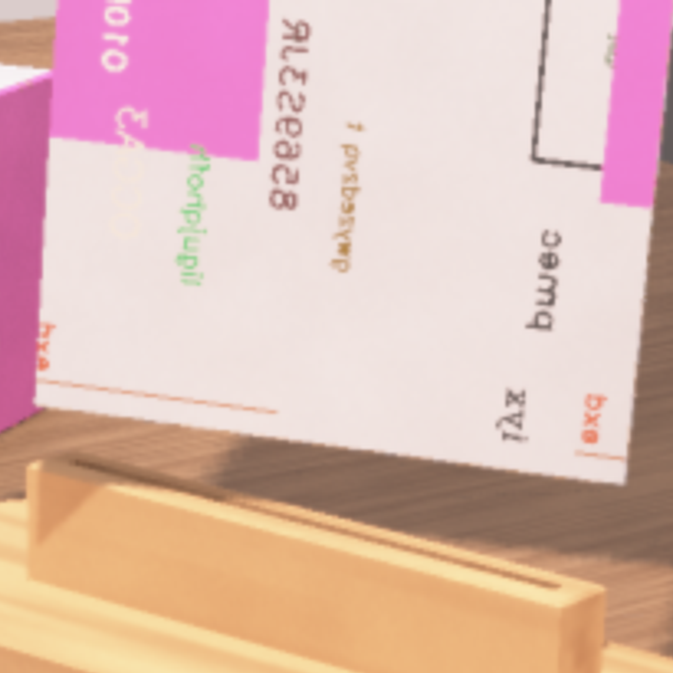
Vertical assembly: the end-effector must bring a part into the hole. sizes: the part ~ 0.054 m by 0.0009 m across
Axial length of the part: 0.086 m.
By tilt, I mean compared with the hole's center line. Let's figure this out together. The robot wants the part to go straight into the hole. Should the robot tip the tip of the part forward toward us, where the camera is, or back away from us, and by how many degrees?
Back away from us, 5 degrees.
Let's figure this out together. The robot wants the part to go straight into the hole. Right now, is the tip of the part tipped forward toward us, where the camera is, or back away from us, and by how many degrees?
Forward toward us, 5 degrees.
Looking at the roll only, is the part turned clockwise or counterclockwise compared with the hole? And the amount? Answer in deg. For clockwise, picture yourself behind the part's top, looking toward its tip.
22° counterclockwise
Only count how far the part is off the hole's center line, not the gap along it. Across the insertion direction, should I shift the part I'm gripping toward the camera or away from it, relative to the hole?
I should shift it toward the camera.
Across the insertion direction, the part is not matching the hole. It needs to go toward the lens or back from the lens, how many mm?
Toward the lens, 1.6 mm.
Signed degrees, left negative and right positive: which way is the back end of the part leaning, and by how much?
+3°
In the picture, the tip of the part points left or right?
left
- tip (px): (325, 445)
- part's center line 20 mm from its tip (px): (343, 217)
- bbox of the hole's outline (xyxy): [72, 461, 557, 588]
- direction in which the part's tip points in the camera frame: [-0.09, 0.95, 0.29]
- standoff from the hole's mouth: 6.6 mm
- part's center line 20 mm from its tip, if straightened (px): (331, 219)
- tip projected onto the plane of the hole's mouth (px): (322, 516)
